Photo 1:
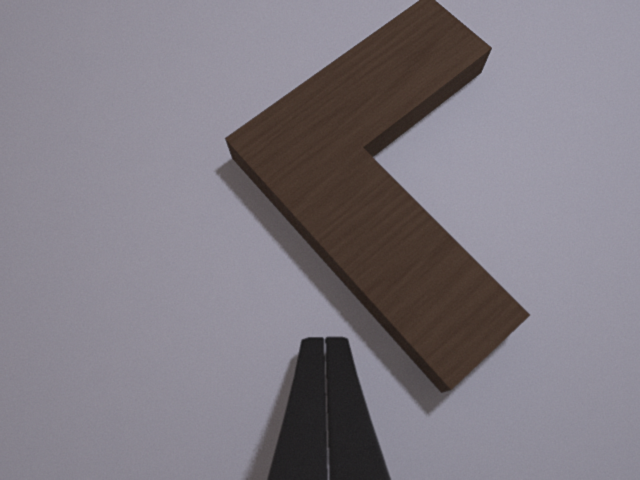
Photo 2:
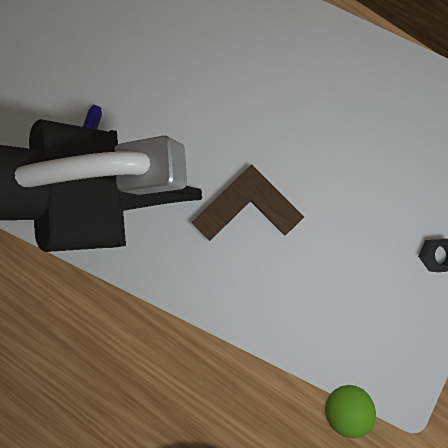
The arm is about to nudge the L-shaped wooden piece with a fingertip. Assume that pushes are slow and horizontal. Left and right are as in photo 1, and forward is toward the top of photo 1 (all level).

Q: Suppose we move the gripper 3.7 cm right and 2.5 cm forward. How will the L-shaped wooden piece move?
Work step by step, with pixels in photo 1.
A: The push goes from (324, 344) to (467, 248).
In photo 1, it goes mostly right.
The center of mass is at (377, 169).
The push's line passes below the center of mass.
Pushing right, below the center of mass, turns it counterclockwise.
Answer: It slides, and turns counterclockwise by about 30° (seen from above).
